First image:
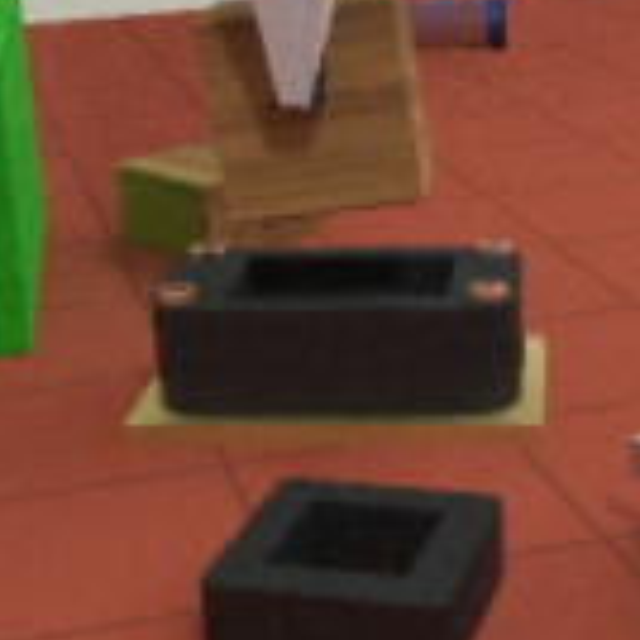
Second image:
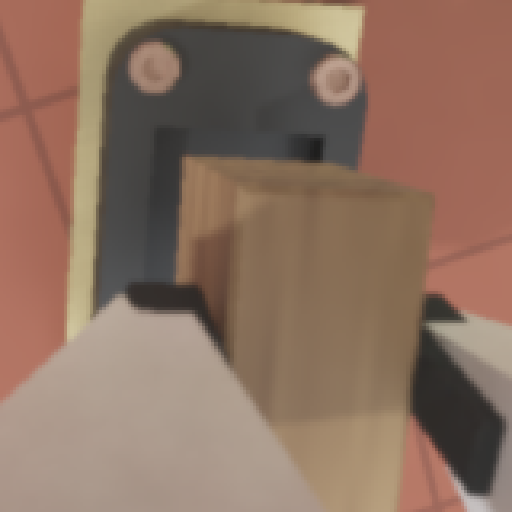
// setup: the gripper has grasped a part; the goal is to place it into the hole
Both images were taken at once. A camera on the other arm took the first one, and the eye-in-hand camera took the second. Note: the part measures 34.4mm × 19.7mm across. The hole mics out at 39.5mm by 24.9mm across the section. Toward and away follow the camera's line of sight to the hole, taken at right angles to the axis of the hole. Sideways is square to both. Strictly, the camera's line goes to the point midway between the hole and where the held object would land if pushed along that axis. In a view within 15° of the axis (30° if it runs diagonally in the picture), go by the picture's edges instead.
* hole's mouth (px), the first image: (344, 275)
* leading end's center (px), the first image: (334, 199)
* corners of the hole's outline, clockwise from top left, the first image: (249, 256), (457, 254), (448, 296), (224, 298)
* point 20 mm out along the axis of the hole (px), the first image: (338, 169)
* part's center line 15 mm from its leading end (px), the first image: (320, 117)
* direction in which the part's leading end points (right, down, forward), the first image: [0.15, 0.94, 0.31]
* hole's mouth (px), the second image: (227, 263)
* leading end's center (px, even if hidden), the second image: (247, 287)
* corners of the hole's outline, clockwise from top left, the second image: (154, 126), (325, 136), (293, 387), (135, 383)
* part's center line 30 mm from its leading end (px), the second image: (305, 345)
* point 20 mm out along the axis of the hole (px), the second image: (254, 308)
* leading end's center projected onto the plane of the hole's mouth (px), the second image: (229, 256)
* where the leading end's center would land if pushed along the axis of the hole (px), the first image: (339, 275)
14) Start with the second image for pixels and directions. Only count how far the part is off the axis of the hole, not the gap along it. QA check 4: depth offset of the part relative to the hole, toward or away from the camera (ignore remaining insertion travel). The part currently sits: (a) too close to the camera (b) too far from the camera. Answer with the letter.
a
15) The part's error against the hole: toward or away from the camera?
Toward
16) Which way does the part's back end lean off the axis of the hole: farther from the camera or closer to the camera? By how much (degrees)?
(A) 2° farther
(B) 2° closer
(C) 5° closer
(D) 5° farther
C
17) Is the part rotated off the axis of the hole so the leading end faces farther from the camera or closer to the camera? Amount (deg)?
farther, 5°
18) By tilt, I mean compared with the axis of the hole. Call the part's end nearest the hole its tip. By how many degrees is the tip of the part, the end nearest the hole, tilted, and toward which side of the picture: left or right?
4° to the left
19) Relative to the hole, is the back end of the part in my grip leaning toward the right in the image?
Yes
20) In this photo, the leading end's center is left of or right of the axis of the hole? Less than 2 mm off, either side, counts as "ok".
ok
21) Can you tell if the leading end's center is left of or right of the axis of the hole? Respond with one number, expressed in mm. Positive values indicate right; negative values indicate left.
+0.7
